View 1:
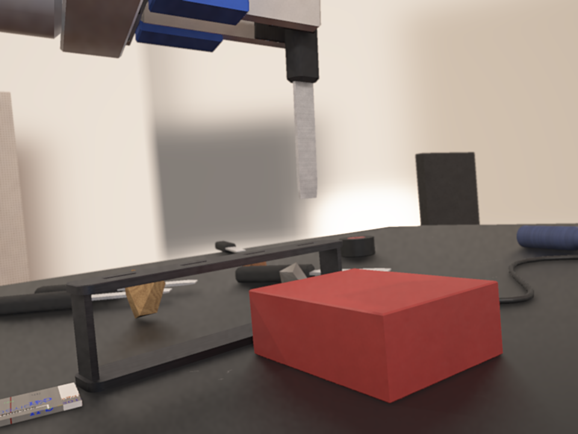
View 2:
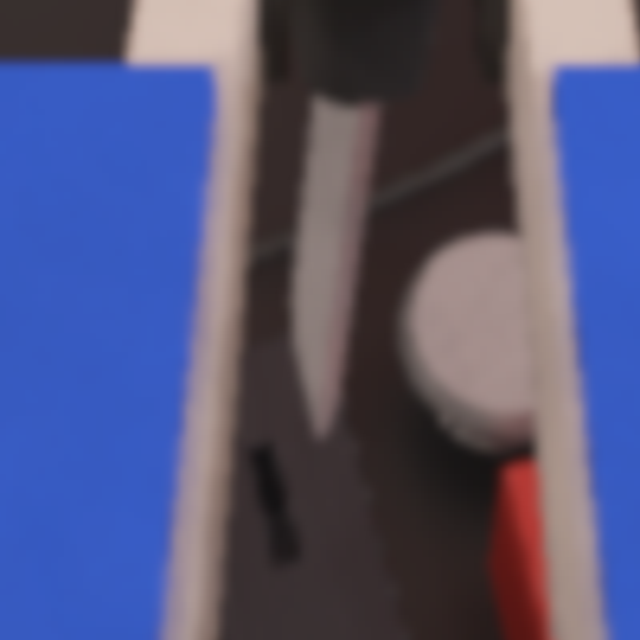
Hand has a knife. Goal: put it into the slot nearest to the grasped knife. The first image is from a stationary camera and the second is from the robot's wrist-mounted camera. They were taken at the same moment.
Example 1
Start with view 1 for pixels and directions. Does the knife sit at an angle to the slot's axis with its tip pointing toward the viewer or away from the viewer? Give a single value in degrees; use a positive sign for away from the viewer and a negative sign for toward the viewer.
+2.4
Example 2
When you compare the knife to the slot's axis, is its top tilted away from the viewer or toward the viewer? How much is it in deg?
2.4 degrees toward
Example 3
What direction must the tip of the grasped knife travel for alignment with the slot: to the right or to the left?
Left
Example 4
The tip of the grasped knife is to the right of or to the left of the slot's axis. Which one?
Right
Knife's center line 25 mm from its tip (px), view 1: [306, 154]
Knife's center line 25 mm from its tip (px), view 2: [324, 266]
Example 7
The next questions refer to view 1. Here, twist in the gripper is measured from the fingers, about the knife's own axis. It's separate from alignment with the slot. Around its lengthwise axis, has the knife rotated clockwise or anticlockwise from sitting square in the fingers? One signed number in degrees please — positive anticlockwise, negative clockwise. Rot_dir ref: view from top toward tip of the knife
+15.5
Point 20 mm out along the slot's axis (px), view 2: [274, 421]
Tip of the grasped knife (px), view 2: [309, 385]
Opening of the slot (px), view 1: [306, 244]
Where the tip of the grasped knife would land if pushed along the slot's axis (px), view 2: [306, 491]
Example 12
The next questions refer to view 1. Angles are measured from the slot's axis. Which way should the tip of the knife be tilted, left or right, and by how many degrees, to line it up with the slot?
Right, 2.4 degrees
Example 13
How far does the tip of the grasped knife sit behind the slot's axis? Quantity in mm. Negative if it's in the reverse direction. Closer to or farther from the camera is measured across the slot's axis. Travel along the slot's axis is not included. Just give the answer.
-3.2
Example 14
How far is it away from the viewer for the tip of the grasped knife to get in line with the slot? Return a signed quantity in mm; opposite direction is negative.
+3.2
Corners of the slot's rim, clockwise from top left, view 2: [249, 447], [272, 440], [300, 556], [275, 564]
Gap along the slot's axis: 26.1 mm
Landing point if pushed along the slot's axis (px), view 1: [311, 244]
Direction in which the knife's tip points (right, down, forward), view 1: [0.05, 1.00, 0.08]
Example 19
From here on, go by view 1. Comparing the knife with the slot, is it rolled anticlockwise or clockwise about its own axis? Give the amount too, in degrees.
1.0 degrees clockwise
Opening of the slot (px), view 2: [274, 500]
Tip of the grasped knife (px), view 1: [308, 198]
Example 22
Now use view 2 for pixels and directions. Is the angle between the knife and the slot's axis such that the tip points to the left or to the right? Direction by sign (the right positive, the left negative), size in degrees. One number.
-3.2
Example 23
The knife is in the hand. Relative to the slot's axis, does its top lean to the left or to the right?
Right
